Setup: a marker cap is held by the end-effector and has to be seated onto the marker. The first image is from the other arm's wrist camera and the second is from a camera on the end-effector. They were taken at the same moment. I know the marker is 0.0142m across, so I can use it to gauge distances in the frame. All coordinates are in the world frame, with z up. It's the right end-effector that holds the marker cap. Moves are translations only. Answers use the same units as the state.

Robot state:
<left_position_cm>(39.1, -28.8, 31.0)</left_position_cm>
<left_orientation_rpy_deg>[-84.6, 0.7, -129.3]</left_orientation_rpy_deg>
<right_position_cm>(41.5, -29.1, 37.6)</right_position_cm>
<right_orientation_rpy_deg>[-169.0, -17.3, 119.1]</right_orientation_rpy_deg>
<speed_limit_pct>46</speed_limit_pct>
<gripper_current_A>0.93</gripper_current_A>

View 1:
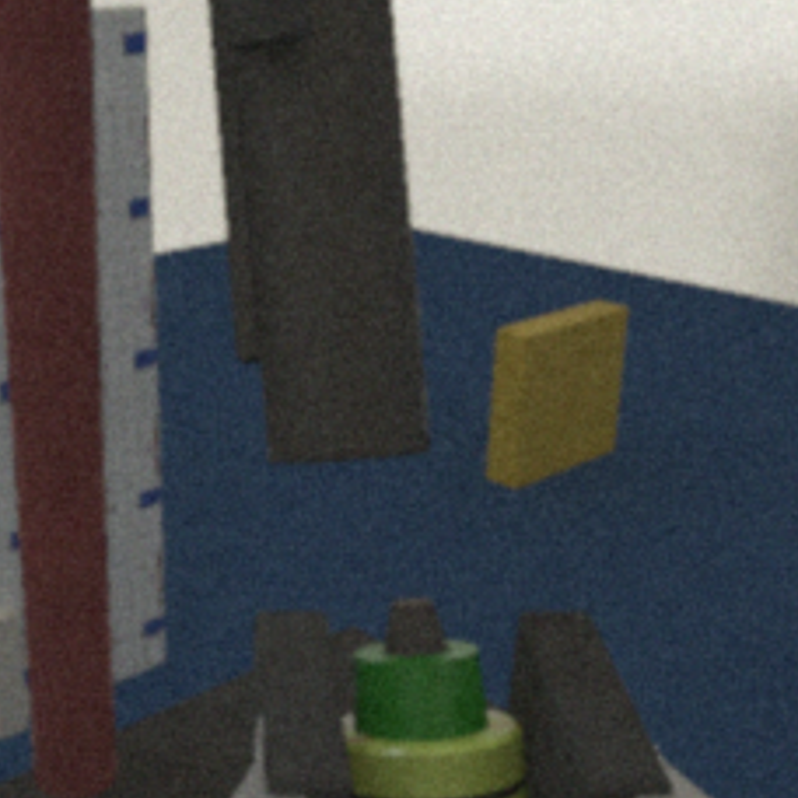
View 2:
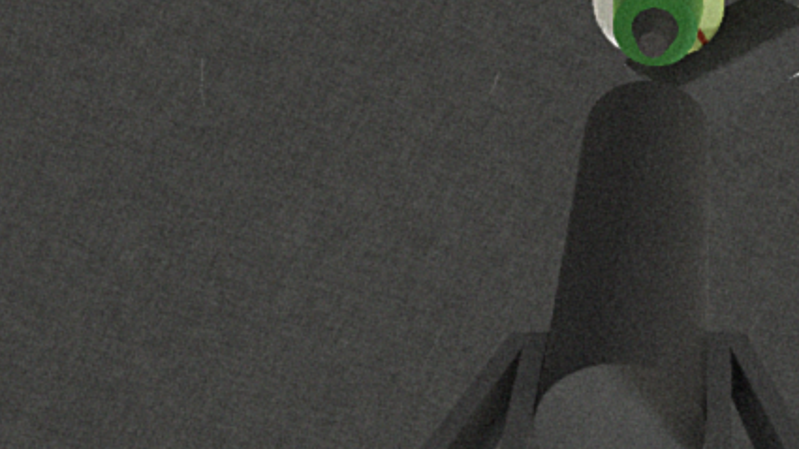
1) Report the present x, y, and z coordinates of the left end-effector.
(39.1, -28.8, 31.0)
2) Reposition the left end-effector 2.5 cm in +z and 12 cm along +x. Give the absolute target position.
(51.1, -28.8, 33.5)
